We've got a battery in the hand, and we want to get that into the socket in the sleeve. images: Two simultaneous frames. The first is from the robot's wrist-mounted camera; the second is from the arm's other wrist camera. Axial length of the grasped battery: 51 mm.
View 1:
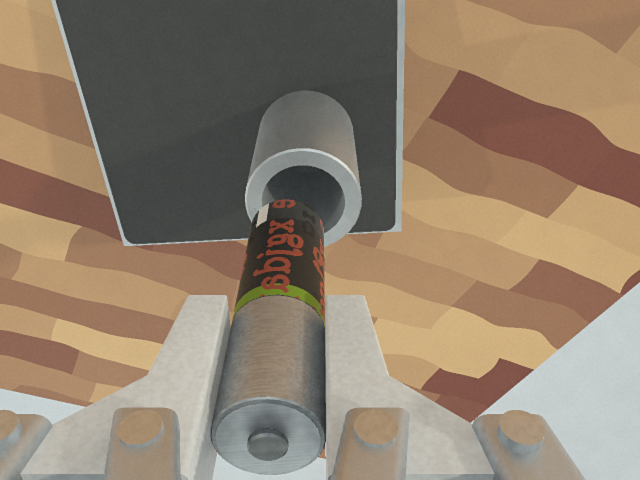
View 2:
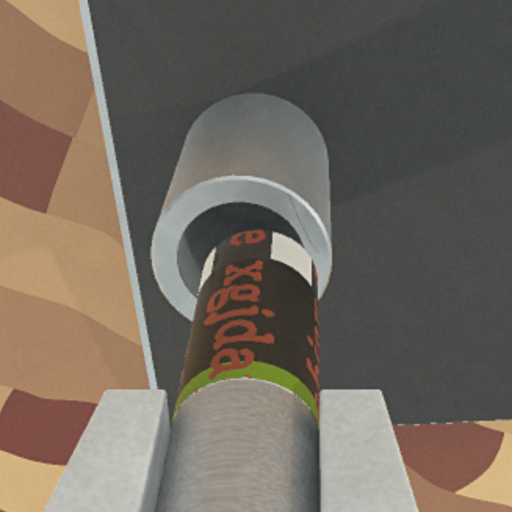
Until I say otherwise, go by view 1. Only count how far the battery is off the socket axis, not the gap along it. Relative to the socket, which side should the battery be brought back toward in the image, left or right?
Right
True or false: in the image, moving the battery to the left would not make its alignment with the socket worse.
False
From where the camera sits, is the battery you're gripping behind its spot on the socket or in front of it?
Behind
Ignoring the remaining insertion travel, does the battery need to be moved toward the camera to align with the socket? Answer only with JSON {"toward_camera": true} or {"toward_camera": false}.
{"toward_camera": true}
